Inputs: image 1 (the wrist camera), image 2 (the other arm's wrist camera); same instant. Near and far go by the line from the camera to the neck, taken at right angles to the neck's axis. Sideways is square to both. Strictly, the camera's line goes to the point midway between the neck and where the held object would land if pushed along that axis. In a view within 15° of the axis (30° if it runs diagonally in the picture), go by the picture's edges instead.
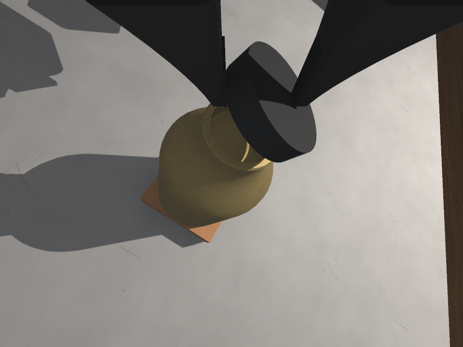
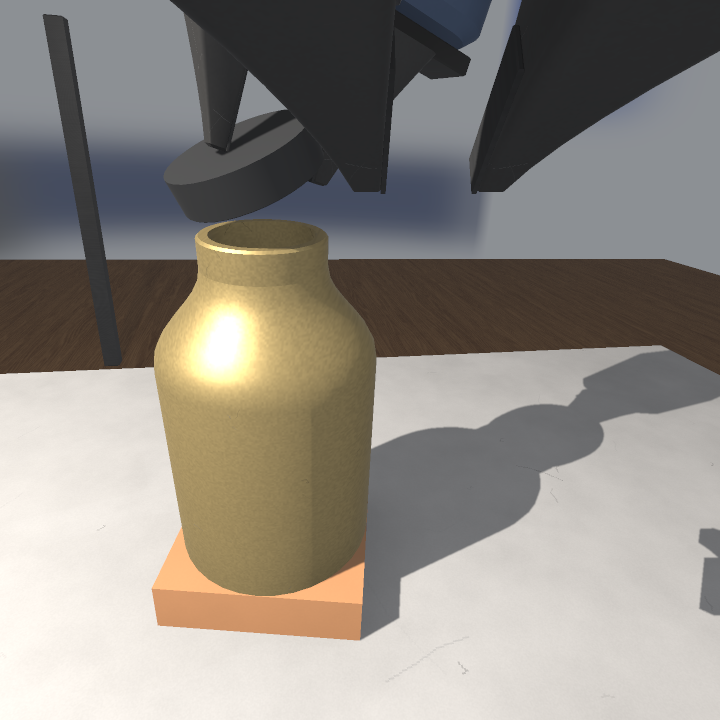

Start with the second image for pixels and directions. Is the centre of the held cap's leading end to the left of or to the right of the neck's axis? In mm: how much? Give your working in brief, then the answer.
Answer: Leading end at [254, 181], neck at [263, 233]
Gap along the axis ≈ 16.7 mm
Pushed straight on, it lands at [257, 233]
Its miss has a component of 6.0 px to the left
Scale that way ≈ 3.03 px/mm
Offset = 6.0 / 3.03 = 2.0 mm
Final answer: Left, 2.0 mm
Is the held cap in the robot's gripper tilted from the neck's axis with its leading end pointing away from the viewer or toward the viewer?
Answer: Away
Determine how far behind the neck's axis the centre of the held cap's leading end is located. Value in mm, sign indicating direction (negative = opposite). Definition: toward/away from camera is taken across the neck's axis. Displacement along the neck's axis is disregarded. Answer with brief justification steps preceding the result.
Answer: The second image: leading end at [254, 181], neck at [263, 233]
The first image: leading end at [263, 111], neck at [244, 129]
Let g be the gap along the axis, d the offset away from the second image's camera, and s the offset to the right in the second image
s ≈ -2.0 mm
In the second image it looks 16.0 mm out along the axis: 0.97 g + 0.25 d = 16.0
In the first image it looks 11.2 mm out along the axis: 0.61 g - 0.75 d - 0.25 s = 11.2
Solving: g = 16.7 mm, d = -0.7 mm
Final answer: -0.7
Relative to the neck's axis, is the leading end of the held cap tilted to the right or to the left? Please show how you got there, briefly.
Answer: Leading end at [254, 181]
10 mm back along its center line: [239, 151]
If it were straight, that would be at [252, 148]
The difference has a component of 12.7 px to the left
At about 3.32 px/mm, that's 12.7 / 3.32 = 3.8 mm
Its tail end leans asin(3.8 / 10) = 22° that way, so its leading end points to the right
Final answer: Right
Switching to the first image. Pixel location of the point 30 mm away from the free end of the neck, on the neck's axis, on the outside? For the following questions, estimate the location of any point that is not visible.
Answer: [274, 91]
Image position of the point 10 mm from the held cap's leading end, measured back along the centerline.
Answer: [282, 100]
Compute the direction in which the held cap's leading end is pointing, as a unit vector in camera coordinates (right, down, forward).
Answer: [-0.69, 0.28, 0.67]
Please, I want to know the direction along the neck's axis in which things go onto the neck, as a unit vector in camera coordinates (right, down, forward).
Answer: [-0.33, 0.29, 0.90]
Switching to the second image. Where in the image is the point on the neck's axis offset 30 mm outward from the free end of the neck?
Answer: [257, 136]
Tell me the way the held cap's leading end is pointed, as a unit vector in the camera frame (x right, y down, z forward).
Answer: [0.30, 0.70, 0.64]
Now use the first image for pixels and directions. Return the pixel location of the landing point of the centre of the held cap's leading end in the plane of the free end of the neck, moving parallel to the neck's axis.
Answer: [248, 130]
